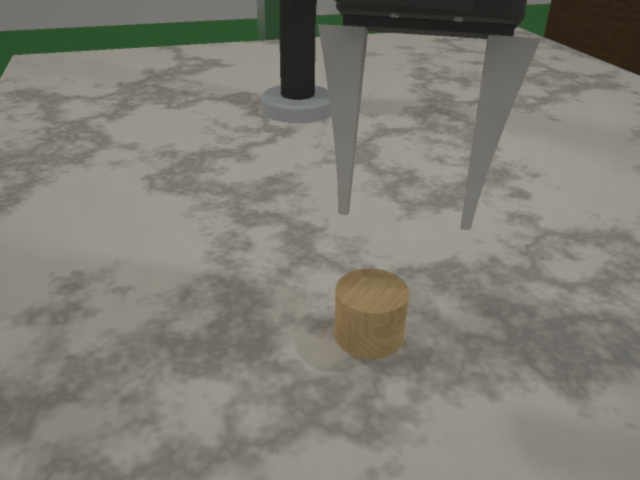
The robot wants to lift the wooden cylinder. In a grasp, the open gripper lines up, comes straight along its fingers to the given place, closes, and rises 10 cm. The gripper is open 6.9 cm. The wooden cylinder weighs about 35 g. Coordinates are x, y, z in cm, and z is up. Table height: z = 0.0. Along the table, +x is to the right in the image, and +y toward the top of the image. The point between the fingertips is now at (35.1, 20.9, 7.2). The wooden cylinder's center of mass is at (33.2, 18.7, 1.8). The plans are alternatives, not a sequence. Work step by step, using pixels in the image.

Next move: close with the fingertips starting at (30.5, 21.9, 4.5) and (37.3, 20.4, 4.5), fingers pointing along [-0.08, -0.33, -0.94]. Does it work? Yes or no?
Open fingertips: (328, 248) and (435, 262)
Their height above the table: 4.5 cm
Way in: clear.
Between the pads: nothing. They close 0.9 cm short of it.
Answer: No

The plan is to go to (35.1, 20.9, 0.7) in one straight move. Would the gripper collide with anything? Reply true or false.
Path of the gripper's tip: (403, 221) to (394, 303)
Height above the table: 7.2 cm to 0.7 cm
Nothing is in the way.
Answer: false
